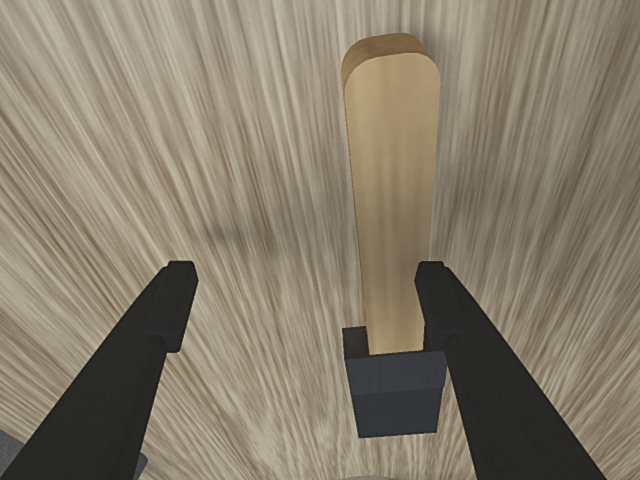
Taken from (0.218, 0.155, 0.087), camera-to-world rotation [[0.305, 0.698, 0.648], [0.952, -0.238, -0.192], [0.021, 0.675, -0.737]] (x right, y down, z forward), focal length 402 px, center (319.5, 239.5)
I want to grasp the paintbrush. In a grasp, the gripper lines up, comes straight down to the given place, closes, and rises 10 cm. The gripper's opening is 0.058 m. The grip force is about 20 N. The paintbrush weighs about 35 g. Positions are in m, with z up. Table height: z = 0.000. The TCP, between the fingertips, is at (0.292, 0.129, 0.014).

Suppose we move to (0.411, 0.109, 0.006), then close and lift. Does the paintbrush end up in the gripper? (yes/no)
no

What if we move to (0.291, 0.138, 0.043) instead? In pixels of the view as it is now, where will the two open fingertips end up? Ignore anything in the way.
(203, 363) and (486, 361)

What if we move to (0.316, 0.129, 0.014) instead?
(236, 321) and (427, 321)
